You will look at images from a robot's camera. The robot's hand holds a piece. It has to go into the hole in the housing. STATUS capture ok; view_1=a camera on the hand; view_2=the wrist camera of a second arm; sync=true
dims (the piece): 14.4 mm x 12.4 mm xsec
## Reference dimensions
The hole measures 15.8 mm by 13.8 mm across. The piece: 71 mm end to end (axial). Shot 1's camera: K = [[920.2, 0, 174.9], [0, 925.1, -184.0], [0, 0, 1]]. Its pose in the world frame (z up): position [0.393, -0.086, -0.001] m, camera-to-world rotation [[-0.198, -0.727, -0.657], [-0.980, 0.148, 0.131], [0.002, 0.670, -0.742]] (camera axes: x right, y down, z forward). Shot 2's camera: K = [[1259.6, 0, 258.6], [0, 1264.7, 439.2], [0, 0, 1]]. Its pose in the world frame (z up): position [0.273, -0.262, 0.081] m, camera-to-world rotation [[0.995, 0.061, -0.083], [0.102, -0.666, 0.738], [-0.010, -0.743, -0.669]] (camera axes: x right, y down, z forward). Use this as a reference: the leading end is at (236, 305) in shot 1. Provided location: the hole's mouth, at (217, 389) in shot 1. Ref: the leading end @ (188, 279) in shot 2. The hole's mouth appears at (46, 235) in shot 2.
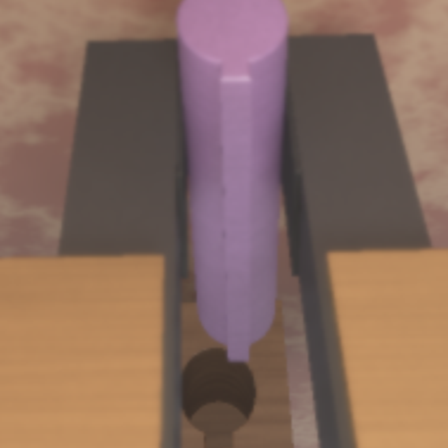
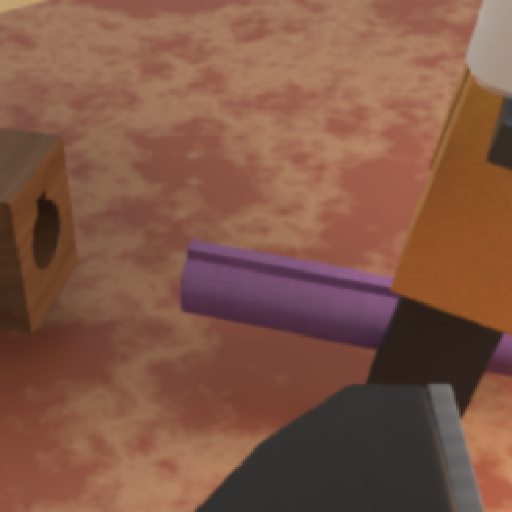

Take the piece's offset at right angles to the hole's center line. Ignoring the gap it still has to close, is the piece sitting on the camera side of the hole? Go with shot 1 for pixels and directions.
No

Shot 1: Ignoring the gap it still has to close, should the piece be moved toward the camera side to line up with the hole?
Yes

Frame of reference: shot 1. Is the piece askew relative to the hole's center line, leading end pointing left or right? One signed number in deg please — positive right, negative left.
0

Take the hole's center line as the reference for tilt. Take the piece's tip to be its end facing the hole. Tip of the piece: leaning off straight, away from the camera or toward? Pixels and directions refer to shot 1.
Toward

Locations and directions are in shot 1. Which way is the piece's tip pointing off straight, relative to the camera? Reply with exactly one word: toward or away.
toward

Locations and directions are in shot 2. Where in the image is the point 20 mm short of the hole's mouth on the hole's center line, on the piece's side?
(143, 249)

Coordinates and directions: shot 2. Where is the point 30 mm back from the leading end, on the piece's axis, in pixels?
(341, 309)

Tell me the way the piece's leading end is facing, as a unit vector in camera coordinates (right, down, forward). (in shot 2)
[-0.97, -0.20, 0.15]

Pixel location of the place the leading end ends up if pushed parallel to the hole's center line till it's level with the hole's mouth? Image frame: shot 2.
(42, 258)

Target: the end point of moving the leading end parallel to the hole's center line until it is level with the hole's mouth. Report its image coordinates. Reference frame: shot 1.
(235, 370)

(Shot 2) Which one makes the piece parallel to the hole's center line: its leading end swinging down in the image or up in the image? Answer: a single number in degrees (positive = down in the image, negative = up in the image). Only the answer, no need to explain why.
3

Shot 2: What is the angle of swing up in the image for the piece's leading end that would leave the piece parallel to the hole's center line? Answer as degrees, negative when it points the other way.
-3
